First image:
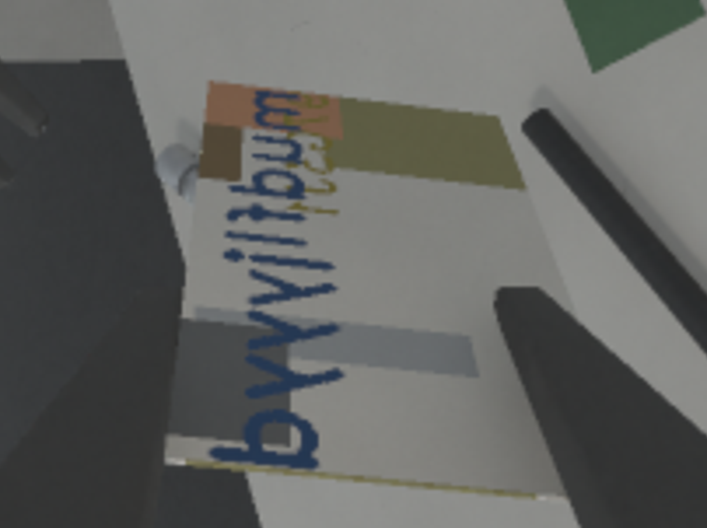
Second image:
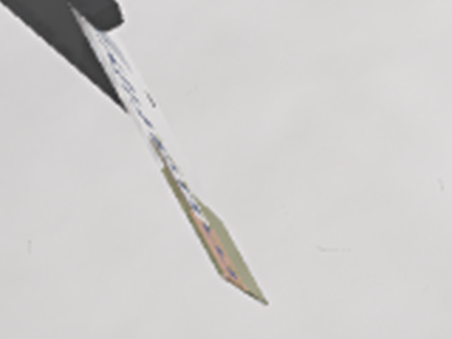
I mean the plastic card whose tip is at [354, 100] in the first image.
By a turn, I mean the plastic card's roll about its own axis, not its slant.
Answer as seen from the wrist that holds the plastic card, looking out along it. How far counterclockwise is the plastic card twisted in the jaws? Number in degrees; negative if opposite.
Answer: -8

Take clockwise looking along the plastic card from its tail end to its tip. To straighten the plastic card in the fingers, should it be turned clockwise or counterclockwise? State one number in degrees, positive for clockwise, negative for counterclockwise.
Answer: -8

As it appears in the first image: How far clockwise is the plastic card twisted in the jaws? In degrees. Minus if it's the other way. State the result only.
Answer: 8

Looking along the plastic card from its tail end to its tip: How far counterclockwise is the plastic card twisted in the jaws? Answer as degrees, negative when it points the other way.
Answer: -8
